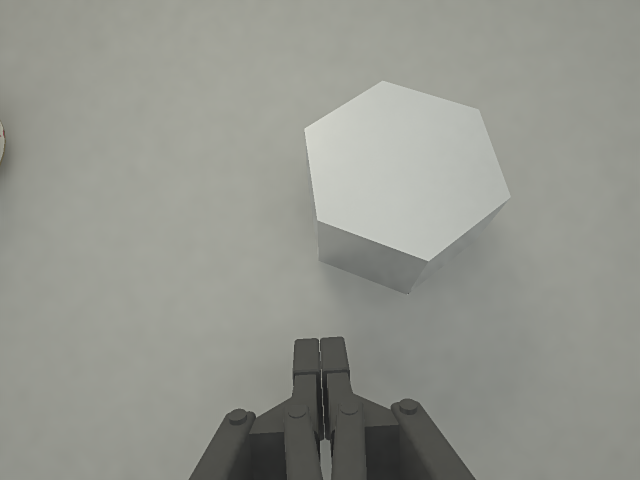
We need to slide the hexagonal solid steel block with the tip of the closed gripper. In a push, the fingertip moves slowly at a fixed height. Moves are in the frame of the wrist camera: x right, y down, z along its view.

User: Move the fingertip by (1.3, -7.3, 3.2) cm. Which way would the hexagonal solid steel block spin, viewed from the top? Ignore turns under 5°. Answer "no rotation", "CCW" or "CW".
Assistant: CW

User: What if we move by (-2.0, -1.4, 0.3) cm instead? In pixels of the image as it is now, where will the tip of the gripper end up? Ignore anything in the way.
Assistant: (265, 328)

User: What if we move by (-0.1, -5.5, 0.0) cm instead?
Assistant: (317, 217)

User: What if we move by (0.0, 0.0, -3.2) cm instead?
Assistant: (321, 406)

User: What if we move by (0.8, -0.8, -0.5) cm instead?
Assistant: (343, 352)
